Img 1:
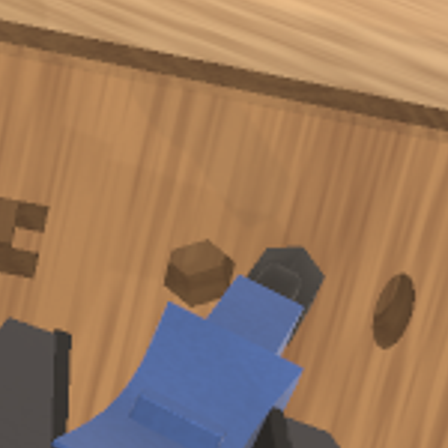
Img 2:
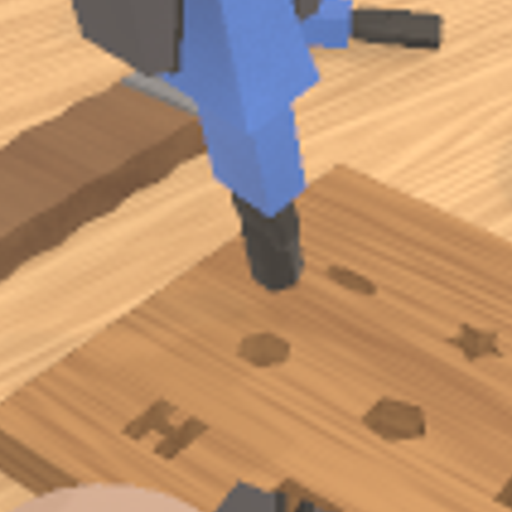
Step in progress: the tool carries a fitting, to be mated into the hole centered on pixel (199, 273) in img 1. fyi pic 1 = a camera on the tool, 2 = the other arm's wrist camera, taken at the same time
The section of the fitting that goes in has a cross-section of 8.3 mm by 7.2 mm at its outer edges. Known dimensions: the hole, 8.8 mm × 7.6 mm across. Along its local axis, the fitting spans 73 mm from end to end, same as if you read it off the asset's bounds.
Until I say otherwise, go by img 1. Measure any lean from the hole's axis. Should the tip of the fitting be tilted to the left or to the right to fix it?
The tip should be tilted to the left.
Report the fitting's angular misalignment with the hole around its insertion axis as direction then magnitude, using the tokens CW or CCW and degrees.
CW 9
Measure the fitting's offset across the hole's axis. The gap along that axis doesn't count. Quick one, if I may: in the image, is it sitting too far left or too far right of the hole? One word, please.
right
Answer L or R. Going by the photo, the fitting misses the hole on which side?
R
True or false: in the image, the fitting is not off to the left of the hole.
True
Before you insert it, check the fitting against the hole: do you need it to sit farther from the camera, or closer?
Farther
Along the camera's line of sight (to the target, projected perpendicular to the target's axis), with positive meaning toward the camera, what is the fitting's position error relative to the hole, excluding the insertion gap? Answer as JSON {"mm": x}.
{"mm": 0.7}
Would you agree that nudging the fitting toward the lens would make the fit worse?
Yes
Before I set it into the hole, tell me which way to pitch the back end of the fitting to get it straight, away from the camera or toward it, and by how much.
Away from the camera by 8°
